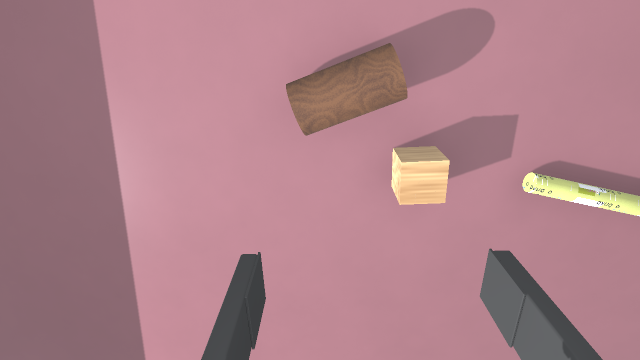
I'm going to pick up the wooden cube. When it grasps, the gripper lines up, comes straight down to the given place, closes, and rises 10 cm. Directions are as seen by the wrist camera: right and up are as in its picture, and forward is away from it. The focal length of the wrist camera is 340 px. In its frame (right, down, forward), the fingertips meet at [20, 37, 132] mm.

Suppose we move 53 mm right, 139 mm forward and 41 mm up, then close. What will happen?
It's held firmly, and lifts cleanly.

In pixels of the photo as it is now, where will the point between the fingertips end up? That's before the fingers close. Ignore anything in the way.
[412, 174]

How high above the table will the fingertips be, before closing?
7 mm
